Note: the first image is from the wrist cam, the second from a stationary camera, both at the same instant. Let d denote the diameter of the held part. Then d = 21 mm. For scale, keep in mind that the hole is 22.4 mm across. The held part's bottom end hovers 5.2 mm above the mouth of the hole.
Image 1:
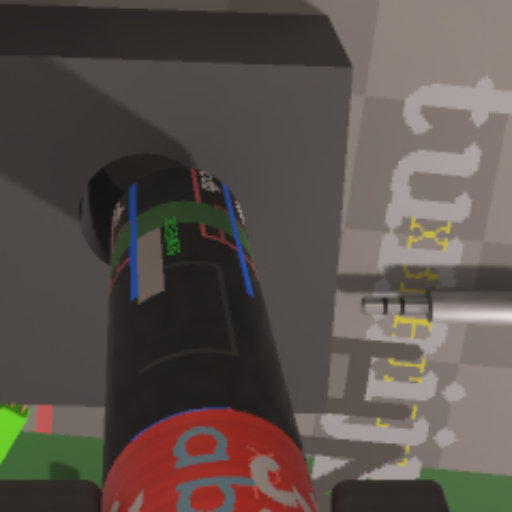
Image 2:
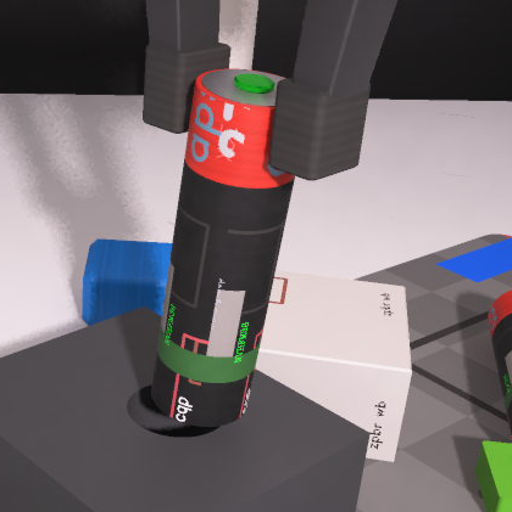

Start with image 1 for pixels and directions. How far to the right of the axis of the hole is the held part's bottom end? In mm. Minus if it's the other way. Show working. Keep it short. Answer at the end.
Tip at (177, 227), hole at (146, 216)
Gap along the axis ≈ 5.2 mm
Pushed straight in, it lands at (178, 211)
Its miss has a component of 31.7 px to the right
Scale that way ≈ 6.04 px/mm
Offset = 31.7 / 6.04 = 5.2 mm
Answer: +5.2
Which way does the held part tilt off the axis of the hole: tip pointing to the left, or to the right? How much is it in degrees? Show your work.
Tip at (177, 227)
50 mm back along its center line: (203, 462)
If it were straight, that would be at (156, 460)
The difference has a component of 46.9 px to the right
At about 9.54 px/mm, that's 46.9 / 9.54 = 4.9 mm
Its tail end leans asin(4.9 / 50) = 6° that way, so its tip points to the left
Answer: 6 degrees left
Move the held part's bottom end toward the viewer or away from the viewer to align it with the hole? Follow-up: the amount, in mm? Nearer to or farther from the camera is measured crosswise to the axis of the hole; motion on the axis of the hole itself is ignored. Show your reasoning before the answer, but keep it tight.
Image 1: tip at (177, 227), hole at (146, 216)
Image 2: tip at (199, 397), hole at (177, 408)
Let g be the gap along the axis, d the offset away from image 1's camera, and s the offset to the right in image 1
s ≈ 5.3 mm
In image 1 it looks 0.9 mm out along the axis: 0.47 g + 0.88 d - 0.03 s = 0.9
In image 2 it looks 2.7 mm out along the axis: 0.84 g - 0.35 d - 0.41 s = 2.7
Solving: g = 5.2 mm, d = -1.6 mm
Answer: 1.6 mm away
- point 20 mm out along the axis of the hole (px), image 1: (135, 282)
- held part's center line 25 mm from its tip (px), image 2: (216, 299)
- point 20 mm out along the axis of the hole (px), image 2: (183, 329)
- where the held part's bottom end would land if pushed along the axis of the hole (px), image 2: (197, 417)
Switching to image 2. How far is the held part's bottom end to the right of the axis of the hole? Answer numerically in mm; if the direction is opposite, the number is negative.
+4.6
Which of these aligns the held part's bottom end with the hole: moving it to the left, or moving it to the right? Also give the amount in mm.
4.6 mm left
